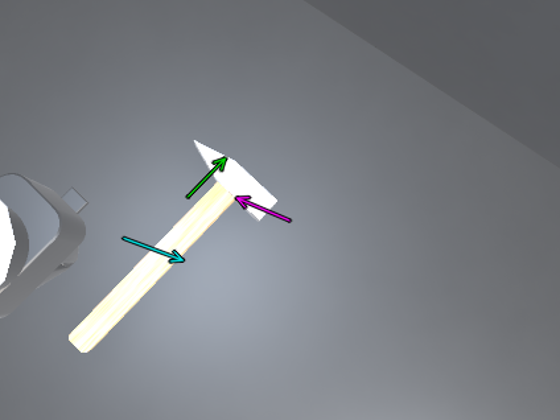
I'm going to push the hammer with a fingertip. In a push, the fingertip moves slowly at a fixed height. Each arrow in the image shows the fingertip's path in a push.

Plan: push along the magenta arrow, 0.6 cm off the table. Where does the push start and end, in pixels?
From (289, 220) to (237, 198)

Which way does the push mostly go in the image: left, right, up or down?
left

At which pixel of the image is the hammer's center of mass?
(228, 193)

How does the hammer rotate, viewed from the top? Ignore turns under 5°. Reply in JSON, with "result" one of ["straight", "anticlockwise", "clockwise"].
{"result": "straight"}
